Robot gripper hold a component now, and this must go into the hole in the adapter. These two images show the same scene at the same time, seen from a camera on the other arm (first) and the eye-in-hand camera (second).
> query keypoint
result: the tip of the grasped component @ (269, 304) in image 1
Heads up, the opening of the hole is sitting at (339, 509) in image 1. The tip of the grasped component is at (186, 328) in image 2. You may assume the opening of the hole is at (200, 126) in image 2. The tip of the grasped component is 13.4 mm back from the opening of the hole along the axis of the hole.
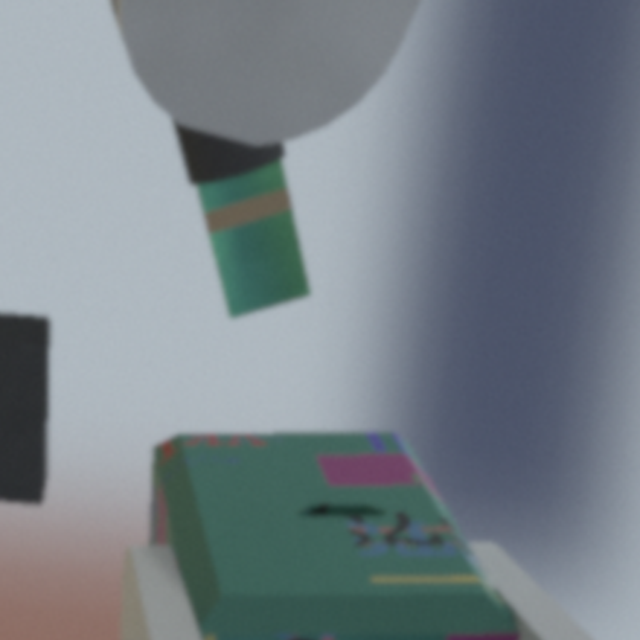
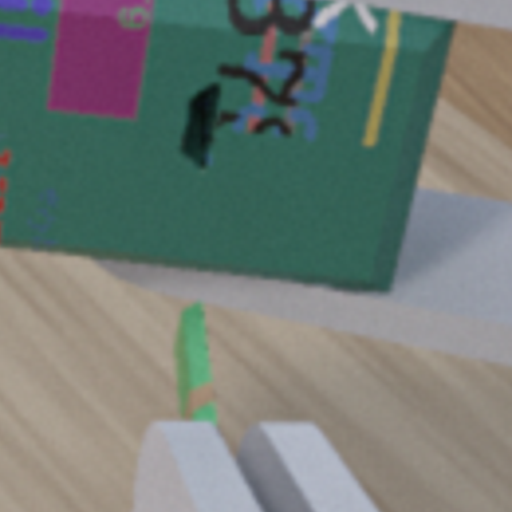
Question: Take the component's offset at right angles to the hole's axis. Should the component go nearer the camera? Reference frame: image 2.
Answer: Yes

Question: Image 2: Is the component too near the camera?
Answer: No

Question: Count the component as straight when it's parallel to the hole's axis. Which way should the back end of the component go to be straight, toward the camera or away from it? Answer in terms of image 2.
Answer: Toward the camera, by 18°.

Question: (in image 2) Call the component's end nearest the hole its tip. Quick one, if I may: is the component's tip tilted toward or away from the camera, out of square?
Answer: Toward

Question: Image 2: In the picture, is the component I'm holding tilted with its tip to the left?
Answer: Yes

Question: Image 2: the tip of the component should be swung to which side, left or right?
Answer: right

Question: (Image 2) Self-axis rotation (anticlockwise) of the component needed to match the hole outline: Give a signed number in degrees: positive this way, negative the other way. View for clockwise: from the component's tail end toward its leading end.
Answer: -1
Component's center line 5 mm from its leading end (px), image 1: (251, 228)
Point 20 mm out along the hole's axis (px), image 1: (370, 191)
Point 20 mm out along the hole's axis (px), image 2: (198, 308)
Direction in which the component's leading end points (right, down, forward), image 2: [0.02, -0.80, 0.60]
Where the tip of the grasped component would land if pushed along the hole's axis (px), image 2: (188, 208)
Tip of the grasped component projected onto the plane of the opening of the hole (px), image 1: (254, 511)
